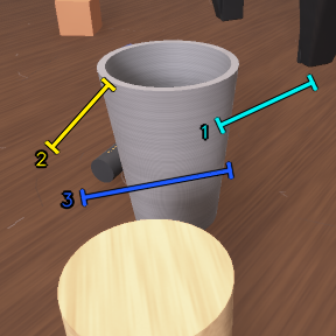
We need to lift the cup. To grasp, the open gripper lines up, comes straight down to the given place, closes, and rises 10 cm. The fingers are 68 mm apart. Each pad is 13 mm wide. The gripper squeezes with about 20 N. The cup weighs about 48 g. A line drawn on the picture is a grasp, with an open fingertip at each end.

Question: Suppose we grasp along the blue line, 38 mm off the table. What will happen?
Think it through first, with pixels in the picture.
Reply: Open fingertips: (83, 197) and (229, 170)
Way in: a finger hits the cup at (229, 73).
Answer: A finger hits the cup on the way in.
